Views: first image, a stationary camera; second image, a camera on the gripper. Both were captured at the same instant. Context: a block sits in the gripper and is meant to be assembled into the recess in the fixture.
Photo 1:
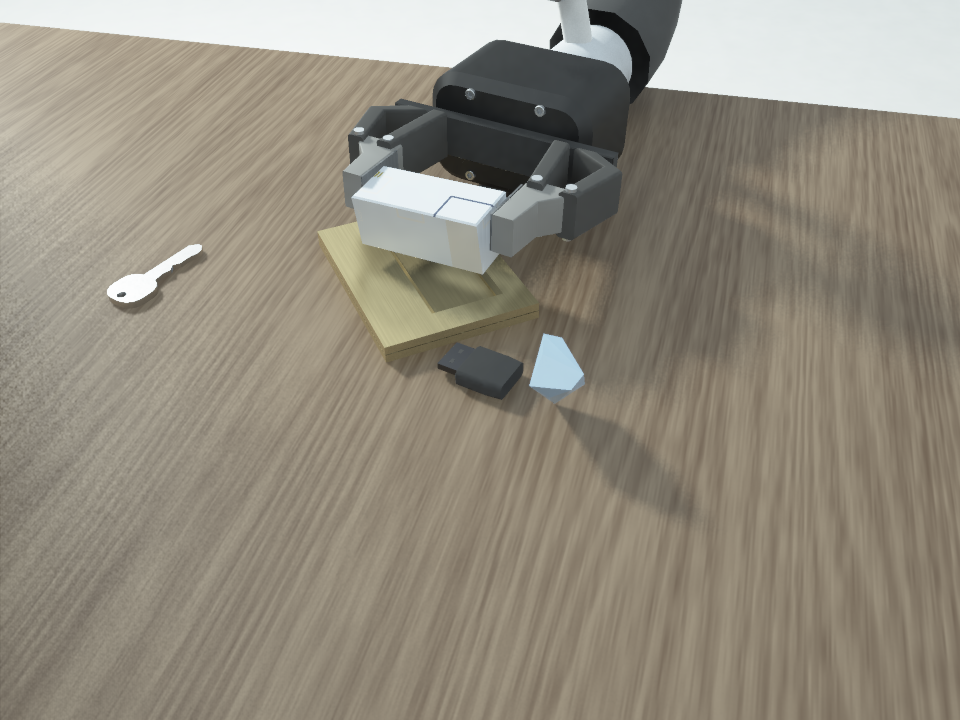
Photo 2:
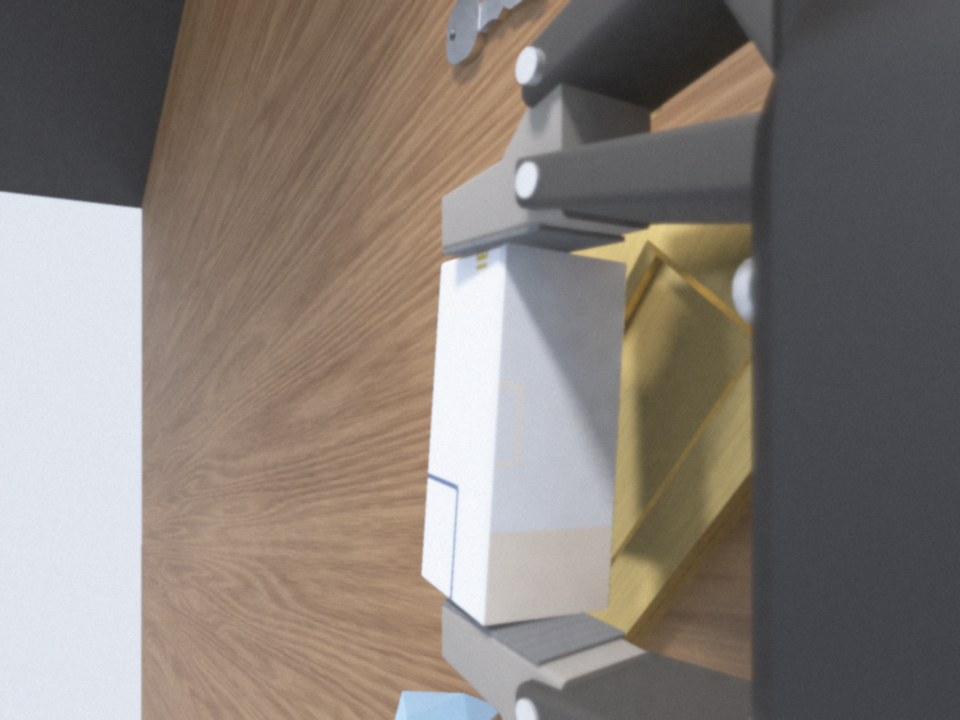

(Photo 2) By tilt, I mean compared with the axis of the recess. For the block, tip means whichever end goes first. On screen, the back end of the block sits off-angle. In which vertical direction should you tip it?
Down

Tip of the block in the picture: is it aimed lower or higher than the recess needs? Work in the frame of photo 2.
lower

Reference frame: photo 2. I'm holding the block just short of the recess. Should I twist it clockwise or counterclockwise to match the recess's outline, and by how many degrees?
Clockwise, 37 degrees.

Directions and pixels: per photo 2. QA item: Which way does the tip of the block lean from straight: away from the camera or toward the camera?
The tip leans 5° toward the camera.

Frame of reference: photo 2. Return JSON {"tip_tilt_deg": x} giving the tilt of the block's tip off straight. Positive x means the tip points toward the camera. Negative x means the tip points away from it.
{"tip_tilt_deg": 5}
